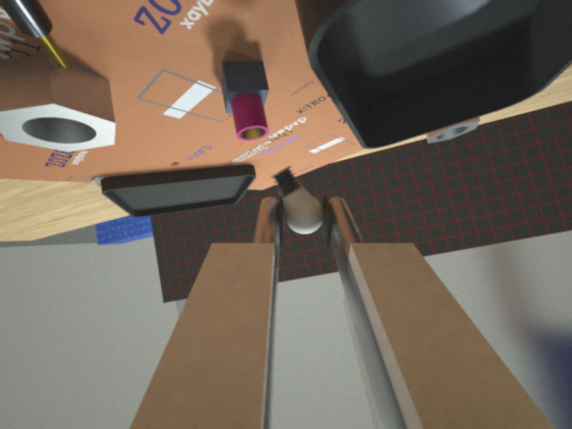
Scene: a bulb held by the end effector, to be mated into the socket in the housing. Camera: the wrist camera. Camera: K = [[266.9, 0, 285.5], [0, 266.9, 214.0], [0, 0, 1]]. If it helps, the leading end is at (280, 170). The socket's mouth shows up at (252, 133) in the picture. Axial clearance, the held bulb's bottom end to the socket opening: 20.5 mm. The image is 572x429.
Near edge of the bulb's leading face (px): (281, 170)
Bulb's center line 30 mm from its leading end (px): (309, 223)
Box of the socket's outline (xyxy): [240, 127, 265, 139]
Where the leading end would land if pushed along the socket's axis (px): (272, 131)

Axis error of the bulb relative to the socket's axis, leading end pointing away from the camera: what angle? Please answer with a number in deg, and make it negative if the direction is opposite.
-15

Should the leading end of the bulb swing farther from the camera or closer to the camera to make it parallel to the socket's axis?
Farther

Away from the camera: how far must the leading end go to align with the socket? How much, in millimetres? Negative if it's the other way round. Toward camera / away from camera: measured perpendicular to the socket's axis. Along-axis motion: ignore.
-1.4

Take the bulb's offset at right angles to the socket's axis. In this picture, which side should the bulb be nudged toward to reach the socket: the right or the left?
It should be nudged toward the left.

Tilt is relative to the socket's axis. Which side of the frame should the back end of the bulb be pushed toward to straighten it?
Left

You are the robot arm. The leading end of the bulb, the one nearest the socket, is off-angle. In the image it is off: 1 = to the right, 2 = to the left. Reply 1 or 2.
2
